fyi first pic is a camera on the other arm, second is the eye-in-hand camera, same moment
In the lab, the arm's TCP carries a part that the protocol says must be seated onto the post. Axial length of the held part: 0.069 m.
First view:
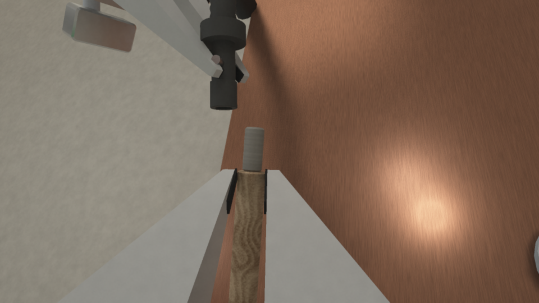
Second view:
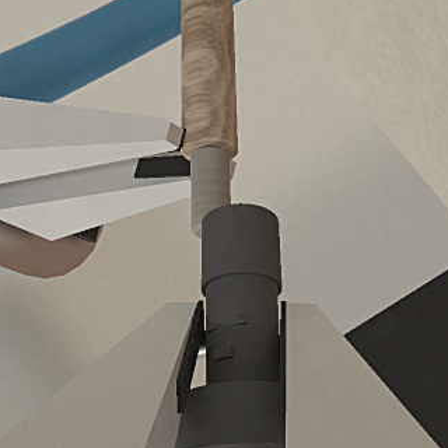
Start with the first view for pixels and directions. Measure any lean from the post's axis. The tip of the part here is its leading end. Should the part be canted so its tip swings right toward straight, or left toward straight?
Left
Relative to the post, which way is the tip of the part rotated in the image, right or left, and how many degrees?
Right, 4 degrees
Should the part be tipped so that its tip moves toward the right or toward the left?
Its tip should move toward the left.
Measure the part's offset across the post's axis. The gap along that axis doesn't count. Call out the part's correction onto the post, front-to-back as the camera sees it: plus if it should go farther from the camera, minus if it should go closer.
-26.4 mm
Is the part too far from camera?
Yes
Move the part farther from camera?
No
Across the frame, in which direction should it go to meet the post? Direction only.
right
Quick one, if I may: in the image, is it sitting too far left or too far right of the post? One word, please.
left
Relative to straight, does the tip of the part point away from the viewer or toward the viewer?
toward
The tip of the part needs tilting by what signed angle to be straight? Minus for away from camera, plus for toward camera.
-4°
